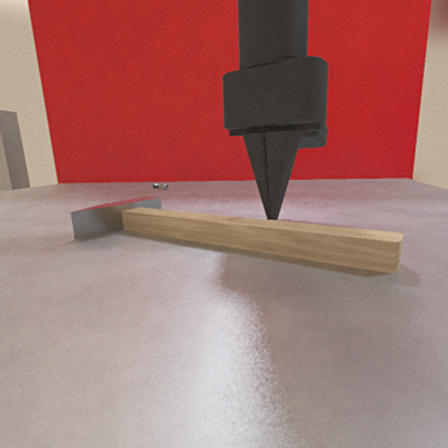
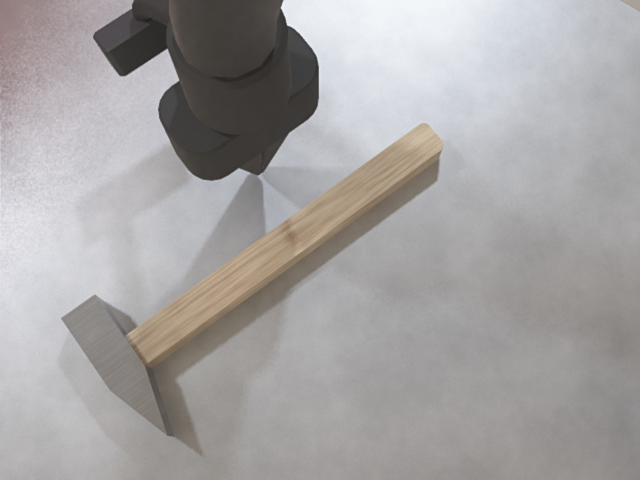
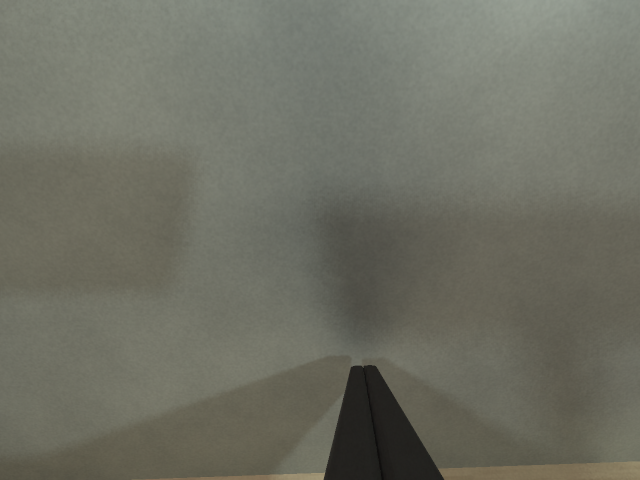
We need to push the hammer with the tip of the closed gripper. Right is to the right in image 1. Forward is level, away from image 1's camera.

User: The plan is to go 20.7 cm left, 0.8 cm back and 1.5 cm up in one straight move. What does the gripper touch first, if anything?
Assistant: The hammer
